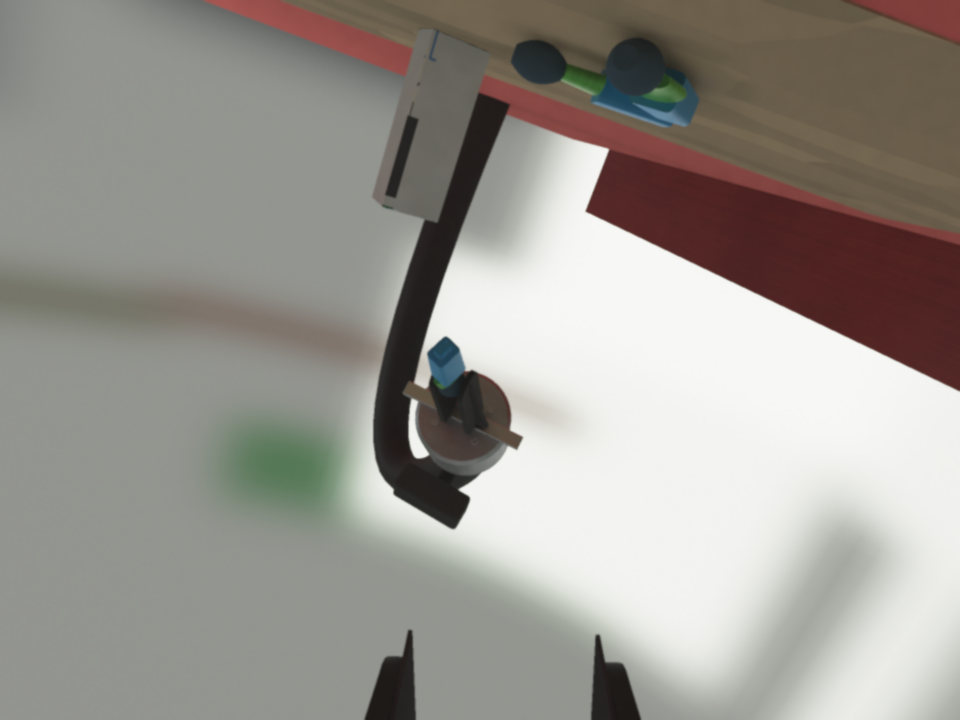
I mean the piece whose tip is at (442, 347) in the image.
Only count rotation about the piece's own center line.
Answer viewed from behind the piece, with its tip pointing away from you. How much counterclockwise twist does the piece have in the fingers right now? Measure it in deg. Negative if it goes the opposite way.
18.2

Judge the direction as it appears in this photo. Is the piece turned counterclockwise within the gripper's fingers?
No

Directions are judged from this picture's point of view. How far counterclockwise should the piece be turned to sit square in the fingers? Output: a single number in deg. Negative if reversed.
18.2

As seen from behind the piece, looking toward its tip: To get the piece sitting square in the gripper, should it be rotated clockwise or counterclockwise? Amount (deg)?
Clockwise, 18.2 degrees
